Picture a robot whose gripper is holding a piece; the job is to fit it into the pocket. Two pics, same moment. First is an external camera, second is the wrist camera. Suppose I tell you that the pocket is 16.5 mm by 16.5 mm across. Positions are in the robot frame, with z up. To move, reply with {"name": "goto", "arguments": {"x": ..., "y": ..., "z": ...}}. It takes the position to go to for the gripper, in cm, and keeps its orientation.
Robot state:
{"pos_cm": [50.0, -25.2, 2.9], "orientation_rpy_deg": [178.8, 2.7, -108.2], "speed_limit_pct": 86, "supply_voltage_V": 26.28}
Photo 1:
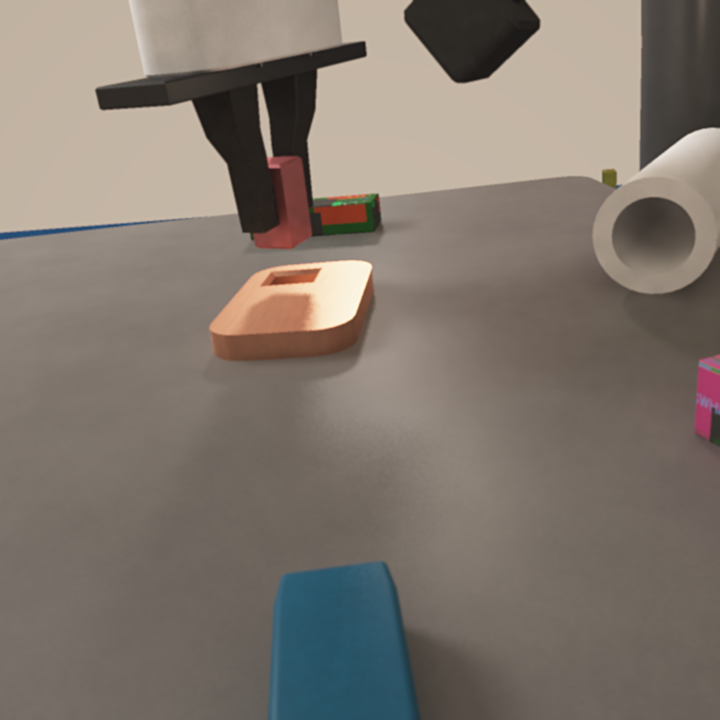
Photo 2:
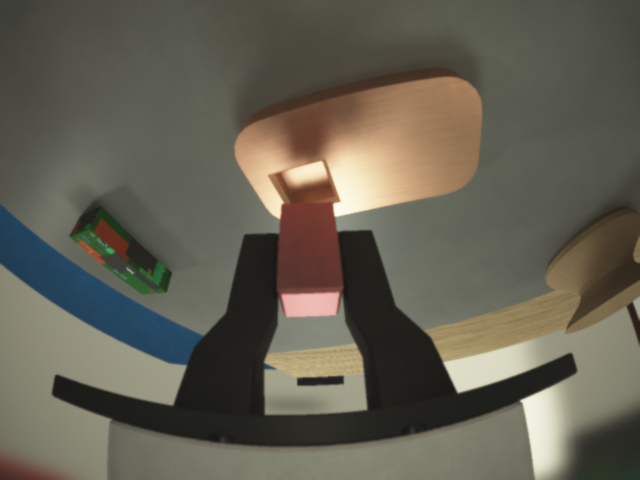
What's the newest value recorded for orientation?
[178.8, 2.7, -108.2]
